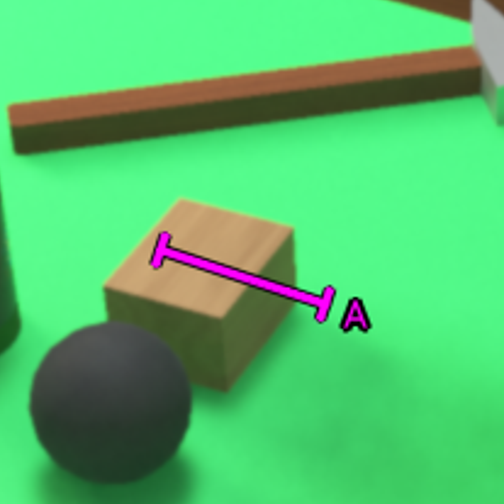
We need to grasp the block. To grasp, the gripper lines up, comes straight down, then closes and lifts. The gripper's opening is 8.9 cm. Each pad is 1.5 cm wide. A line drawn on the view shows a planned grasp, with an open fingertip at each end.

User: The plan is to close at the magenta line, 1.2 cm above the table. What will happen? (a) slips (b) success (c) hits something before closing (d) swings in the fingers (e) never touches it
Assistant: b
